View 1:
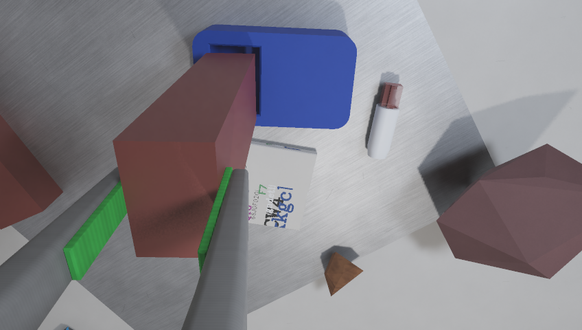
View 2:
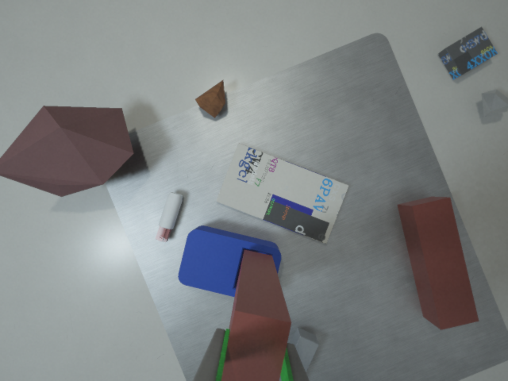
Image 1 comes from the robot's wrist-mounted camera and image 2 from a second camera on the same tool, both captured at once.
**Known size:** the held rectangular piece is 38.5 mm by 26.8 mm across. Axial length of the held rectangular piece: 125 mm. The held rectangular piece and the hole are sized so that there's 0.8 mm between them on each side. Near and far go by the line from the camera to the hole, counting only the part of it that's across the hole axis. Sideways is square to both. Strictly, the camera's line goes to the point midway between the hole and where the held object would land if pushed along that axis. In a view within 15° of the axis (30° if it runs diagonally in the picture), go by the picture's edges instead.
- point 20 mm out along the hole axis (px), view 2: [252, 278]
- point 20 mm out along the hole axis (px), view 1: [230, 90]
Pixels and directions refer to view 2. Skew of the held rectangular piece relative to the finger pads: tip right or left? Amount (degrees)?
0.0°
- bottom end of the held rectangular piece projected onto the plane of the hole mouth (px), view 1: [234, 84]
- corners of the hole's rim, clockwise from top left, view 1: [209, 45], [259, 47], [259, 115], [212, 113]
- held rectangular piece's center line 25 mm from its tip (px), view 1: [225, 100]
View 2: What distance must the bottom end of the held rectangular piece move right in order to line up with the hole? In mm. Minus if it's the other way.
-1
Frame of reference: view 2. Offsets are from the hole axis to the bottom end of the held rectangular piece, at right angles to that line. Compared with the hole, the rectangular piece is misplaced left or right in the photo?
Right
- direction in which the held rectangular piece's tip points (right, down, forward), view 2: [0.00, 0.00, 1.00]
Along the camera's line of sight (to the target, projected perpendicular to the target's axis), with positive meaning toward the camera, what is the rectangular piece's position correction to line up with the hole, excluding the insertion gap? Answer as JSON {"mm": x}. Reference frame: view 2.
{"mm": -1}
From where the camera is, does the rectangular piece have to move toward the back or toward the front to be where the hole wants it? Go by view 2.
back
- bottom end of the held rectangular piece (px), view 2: [254, 272]
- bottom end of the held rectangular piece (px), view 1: [232, 87]
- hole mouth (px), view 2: [252, 271]
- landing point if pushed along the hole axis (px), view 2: [254, 270]
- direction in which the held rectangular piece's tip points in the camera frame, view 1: [0.00, -0.45, 0.90]
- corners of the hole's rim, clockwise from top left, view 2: [243, 248], [271, 255], [262, 295], [233, 288]
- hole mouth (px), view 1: [235, 81]
